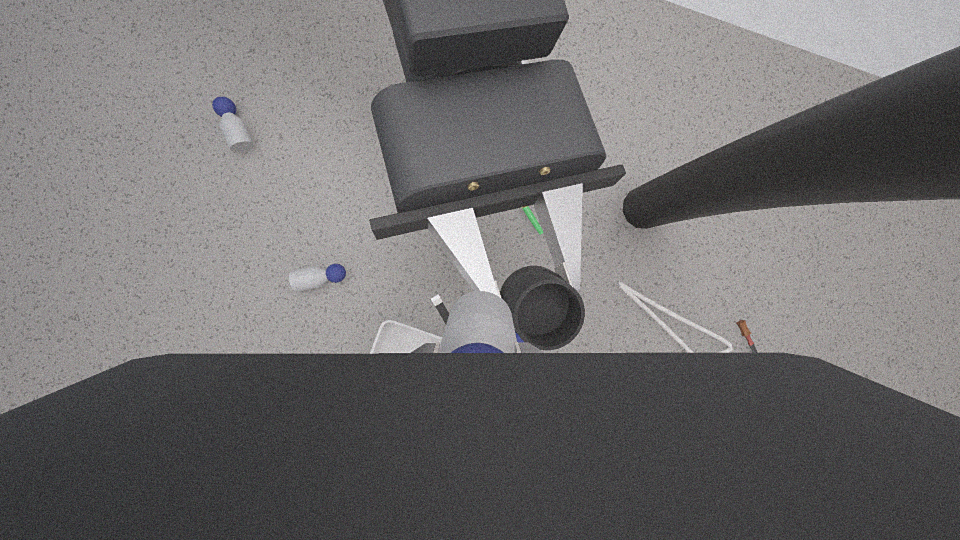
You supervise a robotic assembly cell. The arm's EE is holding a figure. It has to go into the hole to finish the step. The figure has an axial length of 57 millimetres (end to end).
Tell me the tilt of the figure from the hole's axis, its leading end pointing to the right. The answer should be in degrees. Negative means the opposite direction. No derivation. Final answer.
7
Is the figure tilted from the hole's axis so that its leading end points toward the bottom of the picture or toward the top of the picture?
up
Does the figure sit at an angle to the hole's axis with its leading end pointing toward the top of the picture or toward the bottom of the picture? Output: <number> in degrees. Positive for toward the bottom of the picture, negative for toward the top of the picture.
-3
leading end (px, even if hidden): [480, 321]
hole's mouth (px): [549, 315]
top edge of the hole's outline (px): [550, 283]
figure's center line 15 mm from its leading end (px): [479, 336]
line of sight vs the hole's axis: 24°
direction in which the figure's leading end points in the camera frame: [0.02, -0.22, 0.97]
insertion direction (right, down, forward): [-0.11, -0.16, 0.98]
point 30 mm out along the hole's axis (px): [577, 341]
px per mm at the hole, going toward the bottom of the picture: 2.4
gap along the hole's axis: 6 mm
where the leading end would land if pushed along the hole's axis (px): [478, 316]
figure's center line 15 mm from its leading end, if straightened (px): [485, 334]
